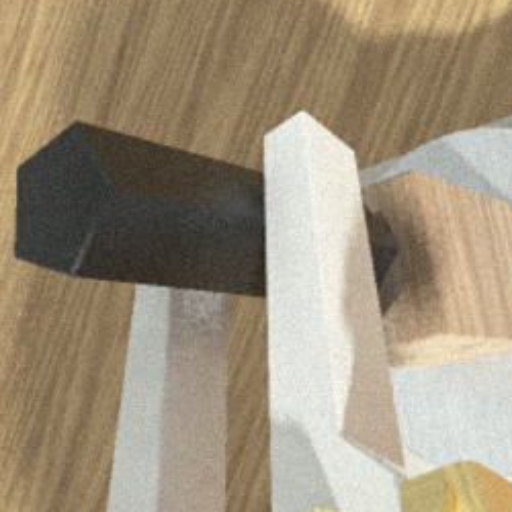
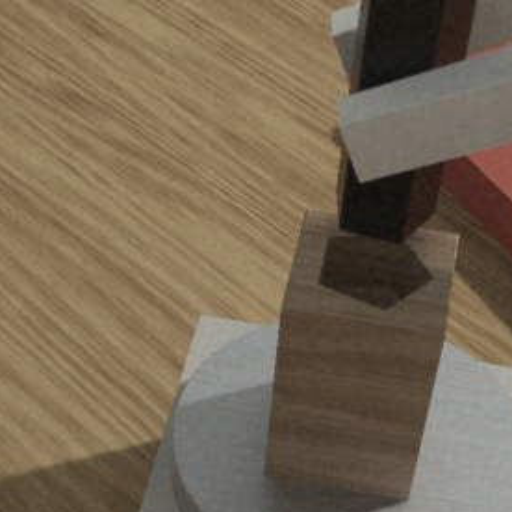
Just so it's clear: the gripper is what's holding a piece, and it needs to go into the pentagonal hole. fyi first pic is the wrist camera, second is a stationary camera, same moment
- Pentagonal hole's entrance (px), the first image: (359, 269)
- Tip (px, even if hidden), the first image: (351, 256)
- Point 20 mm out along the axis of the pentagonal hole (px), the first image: (290, 258)
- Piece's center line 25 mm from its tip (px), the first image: (254, 238)
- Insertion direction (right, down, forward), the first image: [0.63, 0.16, 0.76]
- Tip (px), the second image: (380, 212)
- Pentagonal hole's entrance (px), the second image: (373, 268)
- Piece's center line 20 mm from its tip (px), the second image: (396, 115)
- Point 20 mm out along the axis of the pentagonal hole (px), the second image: (388, 175)
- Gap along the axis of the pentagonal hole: 0.0089 m
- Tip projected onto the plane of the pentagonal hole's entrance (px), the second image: (374, 252)
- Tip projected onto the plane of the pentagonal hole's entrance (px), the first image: (379, 261)
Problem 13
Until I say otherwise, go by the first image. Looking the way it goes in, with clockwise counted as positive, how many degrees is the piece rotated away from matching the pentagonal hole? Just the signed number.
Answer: -11
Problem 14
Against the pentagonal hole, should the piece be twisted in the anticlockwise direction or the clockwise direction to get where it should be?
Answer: clockwise
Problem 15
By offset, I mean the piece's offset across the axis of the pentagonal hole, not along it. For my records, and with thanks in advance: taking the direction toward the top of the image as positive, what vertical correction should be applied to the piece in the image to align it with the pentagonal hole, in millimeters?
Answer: -2.0 mm
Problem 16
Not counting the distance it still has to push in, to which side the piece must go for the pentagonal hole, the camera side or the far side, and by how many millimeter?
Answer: To the far side, 3.8 mm.
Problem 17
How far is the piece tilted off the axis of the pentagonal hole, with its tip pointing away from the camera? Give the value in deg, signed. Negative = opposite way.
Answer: 0
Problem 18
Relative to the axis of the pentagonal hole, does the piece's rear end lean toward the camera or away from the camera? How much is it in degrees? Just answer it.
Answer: 0°
